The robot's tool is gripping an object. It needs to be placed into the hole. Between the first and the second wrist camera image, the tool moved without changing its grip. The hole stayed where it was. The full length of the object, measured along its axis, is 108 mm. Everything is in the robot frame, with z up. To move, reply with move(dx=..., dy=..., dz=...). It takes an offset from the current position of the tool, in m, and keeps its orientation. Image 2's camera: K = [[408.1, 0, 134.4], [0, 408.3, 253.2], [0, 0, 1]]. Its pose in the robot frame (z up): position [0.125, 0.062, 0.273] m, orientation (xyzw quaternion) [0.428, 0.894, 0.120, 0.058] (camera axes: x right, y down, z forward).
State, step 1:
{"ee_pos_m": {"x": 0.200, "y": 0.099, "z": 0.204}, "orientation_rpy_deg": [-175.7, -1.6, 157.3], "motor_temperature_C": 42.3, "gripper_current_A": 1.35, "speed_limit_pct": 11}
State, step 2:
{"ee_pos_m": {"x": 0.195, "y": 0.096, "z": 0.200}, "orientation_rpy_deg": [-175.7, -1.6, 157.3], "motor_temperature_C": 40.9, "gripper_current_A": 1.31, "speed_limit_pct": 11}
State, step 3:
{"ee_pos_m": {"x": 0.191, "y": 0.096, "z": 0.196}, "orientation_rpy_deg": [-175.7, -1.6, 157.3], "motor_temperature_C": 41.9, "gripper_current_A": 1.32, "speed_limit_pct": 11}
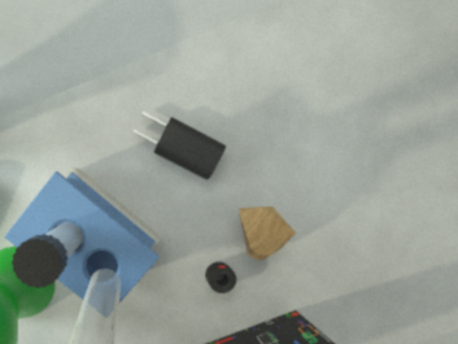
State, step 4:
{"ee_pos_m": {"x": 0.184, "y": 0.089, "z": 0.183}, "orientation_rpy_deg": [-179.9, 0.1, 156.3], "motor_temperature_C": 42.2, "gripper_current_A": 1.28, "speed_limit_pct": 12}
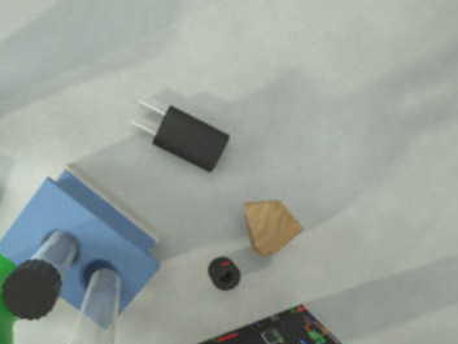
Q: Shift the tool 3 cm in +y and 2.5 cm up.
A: move(dx=0.000, dy=0.030, dz=0.025)
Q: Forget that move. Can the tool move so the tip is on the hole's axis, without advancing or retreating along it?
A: move(dx=0.001, dy=-0.004, dz=0.000)
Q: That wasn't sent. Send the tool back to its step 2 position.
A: move(dx=0.011, dy=0.007, dz=0.017)
